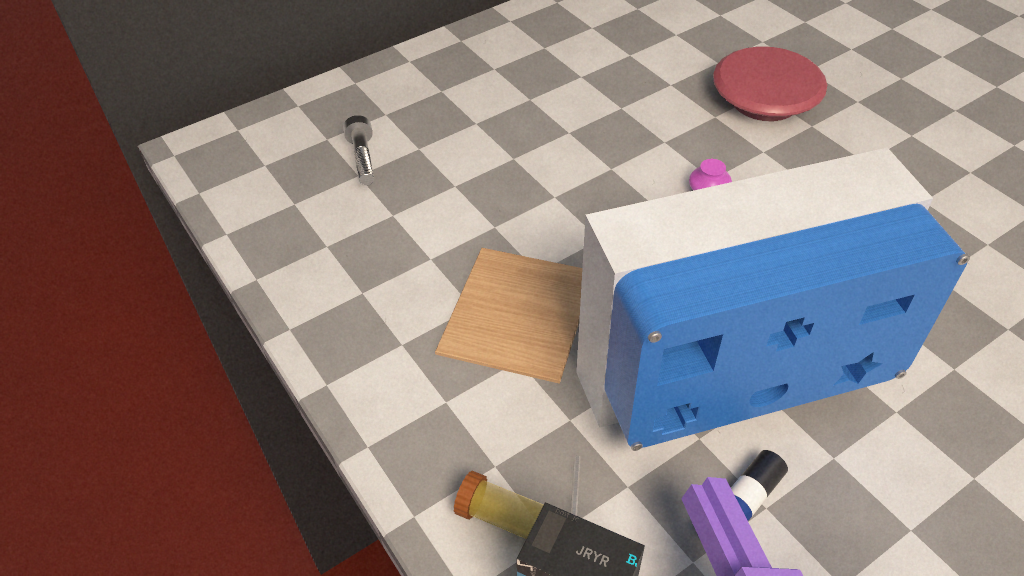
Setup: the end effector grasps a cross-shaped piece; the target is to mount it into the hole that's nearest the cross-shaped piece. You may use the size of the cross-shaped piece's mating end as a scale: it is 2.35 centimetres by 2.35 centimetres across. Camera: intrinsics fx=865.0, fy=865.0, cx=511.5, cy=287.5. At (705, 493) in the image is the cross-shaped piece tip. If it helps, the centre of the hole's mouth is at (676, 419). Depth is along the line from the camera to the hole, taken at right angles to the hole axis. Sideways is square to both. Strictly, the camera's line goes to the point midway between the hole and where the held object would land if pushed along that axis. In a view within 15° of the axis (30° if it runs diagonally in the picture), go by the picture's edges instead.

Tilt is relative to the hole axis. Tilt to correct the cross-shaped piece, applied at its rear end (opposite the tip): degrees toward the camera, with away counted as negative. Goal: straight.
-10.6°
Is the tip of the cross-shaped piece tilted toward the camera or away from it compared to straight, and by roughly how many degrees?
Away from the camera, 10.6°
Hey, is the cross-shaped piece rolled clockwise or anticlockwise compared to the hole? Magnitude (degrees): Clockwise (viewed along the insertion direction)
clockwise, 25.3 deg
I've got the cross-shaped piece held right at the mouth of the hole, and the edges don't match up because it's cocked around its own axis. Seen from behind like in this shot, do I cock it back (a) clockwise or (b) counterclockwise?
b
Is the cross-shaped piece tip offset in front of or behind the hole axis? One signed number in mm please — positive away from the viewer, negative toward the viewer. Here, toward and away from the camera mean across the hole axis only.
-4.0
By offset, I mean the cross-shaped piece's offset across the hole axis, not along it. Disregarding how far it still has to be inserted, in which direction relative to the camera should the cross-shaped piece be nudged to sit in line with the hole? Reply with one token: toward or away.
away
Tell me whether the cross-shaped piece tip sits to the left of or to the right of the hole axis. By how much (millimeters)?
left, 3.2 mm
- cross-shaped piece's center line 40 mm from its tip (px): (738, 559)
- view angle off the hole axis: 62.7 deg
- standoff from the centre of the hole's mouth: 46.3 mm
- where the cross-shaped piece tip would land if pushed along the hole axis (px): (669, 418)
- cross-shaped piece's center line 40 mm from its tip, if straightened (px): (740, 566)
